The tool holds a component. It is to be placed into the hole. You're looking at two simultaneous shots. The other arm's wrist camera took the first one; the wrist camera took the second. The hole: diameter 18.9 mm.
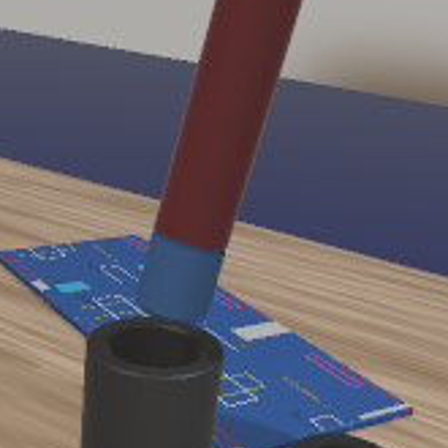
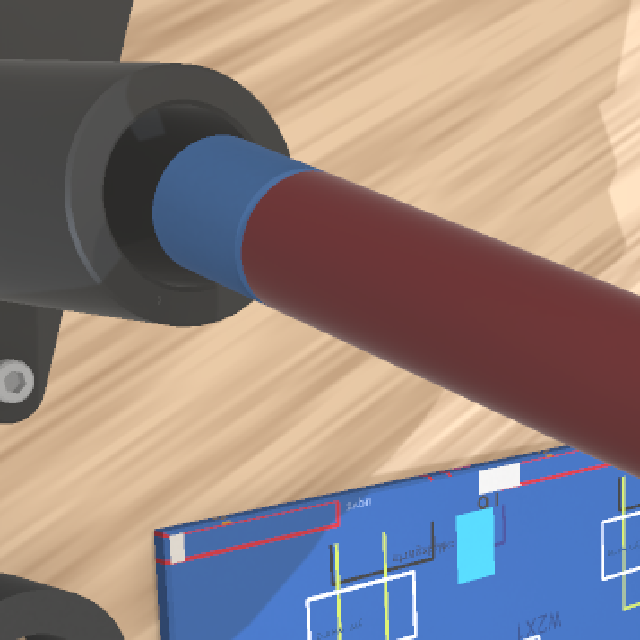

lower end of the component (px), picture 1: [169, 311]
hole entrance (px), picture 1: [155, 344]
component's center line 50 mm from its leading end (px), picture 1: [247, 37]
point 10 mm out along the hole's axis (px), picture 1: [159, 297]
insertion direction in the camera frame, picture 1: [-0.07, 0.89, 0.45]
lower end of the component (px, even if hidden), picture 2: [211, 202]
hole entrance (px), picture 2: [190, 196]
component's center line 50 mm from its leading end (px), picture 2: [567, 355]
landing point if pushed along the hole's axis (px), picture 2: [158, 197]
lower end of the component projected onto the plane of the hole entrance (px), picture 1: [165, 352]
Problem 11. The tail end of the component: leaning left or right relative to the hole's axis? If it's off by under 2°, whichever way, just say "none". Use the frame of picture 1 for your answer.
right
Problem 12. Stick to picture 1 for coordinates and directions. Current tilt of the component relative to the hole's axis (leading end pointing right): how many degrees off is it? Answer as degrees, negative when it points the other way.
-10
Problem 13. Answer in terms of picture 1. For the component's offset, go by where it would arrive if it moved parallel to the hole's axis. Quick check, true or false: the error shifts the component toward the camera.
True
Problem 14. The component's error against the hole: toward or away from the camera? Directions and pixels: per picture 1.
Toward
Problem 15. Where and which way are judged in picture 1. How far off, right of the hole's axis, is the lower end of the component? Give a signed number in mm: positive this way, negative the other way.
2.1
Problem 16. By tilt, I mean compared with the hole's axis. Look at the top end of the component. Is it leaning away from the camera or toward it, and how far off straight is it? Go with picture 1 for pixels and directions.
Away from the camera, 6 degrees
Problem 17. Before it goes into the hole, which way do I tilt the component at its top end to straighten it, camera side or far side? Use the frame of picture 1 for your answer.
Camera side
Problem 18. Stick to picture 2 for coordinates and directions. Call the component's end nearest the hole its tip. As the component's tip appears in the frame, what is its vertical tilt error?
Tip tilted up
